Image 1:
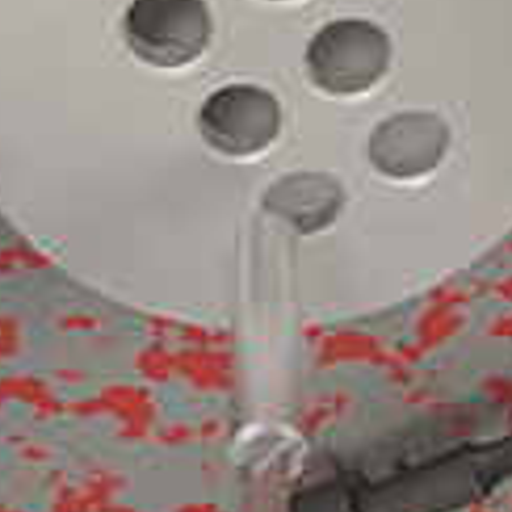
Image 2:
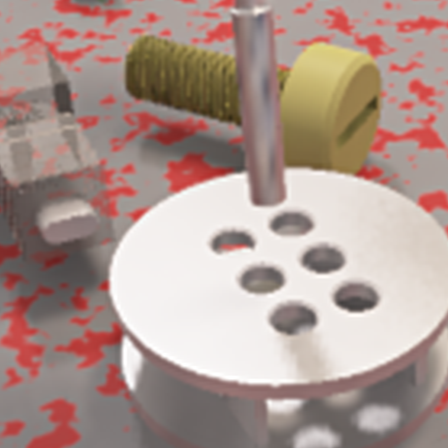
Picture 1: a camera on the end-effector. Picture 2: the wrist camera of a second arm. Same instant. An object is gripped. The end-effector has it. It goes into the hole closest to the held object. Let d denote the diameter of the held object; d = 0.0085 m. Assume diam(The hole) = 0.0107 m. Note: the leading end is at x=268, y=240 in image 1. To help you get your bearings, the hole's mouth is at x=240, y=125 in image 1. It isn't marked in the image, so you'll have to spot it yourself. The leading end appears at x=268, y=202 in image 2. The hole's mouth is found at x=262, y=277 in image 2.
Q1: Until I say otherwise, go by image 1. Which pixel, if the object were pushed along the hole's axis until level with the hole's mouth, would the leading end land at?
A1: x=257, y=125
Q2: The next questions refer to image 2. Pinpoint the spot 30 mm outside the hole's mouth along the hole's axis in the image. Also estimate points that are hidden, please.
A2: x=256, y=168
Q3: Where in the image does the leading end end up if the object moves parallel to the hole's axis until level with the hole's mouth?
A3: x=271, y=278
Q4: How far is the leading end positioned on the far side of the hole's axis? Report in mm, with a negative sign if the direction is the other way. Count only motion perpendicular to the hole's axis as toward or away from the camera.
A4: -0.4
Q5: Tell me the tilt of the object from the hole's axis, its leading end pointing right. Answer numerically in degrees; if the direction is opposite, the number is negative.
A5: +2
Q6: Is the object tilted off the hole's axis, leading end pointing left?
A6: No
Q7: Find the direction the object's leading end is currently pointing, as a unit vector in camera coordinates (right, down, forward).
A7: [0.07, 0.83, 0.55]
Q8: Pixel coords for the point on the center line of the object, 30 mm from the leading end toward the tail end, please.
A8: x=256, y=68
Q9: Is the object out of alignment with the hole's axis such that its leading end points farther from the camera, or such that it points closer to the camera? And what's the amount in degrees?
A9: Closer, 11°
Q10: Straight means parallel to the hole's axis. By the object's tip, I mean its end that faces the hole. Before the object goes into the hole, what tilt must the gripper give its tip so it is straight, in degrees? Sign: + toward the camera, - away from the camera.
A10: -11°
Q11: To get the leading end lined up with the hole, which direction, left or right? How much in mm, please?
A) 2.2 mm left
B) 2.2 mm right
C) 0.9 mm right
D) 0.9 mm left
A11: A
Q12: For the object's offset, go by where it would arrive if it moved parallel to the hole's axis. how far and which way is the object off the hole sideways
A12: 2.2 mm right
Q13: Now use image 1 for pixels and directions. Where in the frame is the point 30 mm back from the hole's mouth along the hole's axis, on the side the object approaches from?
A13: x=254, y=290
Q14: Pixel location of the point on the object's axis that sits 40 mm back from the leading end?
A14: x=268, y=441
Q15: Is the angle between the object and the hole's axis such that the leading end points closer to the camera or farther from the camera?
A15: Farther
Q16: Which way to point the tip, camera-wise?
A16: Toward the camera.
